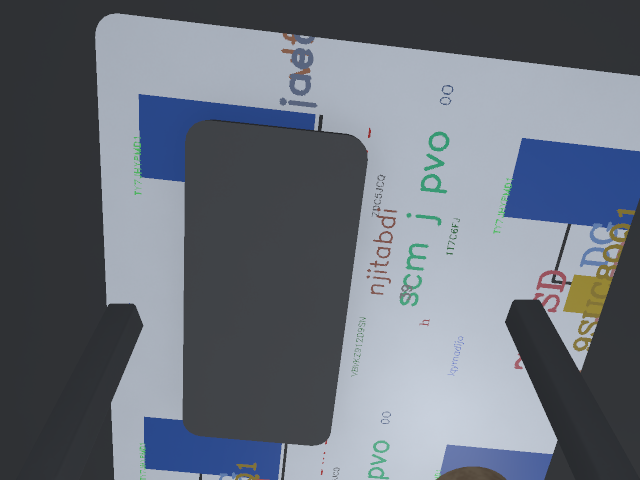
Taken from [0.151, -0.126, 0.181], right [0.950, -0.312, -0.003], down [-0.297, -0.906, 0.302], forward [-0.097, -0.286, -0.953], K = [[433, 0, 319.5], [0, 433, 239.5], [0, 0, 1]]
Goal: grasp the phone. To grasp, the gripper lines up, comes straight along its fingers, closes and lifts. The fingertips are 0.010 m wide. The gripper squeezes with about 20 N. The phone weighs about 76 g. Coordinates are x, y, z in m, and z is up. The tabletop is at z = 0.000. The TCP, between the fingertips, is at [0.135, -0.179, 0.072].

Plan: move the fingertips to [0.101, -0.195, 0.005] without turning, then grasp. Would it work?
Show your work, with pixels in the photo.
Open fingertips: [147, 296] and [376, 294]
Their height above the table: 0.005 m
Way in: clear.
The fingers overlap it by 0.006 m from their tips.
Width at the pads: 0.072 m
Once gripped, the pads press on it about 5° from head-on.
Weight: about 76 g
Center of mass: [267, 298]
The pads can hold that.
Answer: Yes.

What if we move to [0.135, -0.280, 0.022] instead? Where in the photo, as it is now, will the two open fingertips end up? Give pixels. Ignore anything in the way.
[280, 452] and [503, 450]
